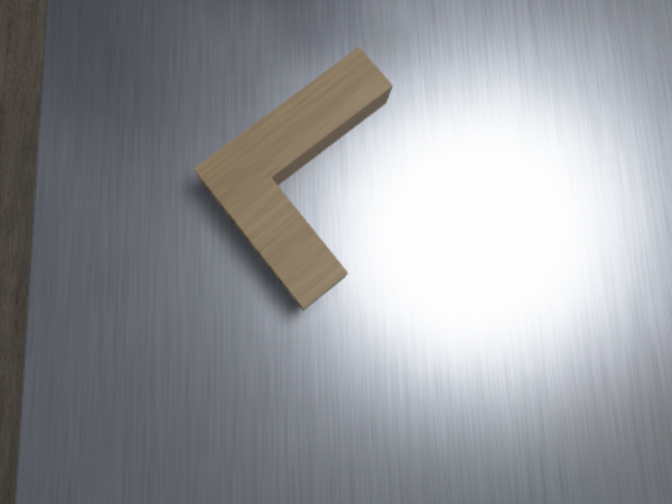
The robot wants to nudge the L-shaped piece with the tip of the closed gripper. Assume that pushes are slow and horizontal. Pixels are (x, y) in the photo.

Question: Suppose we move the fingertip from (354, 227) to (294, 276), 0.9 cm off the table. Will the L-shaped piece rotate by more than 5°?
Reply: Yes.

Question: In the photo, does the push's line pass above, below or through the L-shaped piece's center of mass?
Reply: Below it

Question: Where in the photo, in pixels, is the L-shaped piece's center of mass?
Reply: (292, 173)
